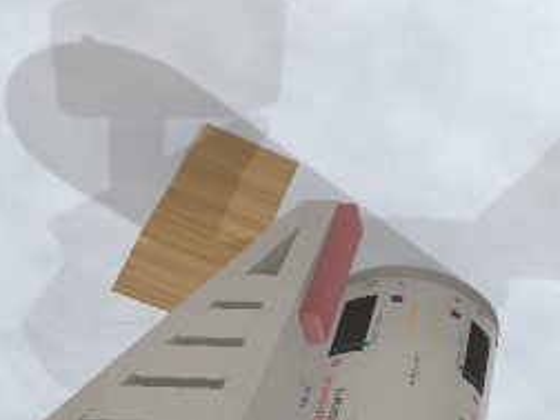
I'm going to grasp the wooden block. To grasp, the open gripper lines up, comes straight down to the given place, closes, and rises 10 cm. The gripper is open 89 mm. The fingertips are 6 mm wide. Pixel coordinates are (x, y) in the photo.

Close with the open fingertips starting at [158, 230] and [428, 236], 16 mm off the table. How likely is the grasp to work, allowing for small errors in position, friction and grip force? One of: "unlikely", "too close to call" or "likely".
too close to call
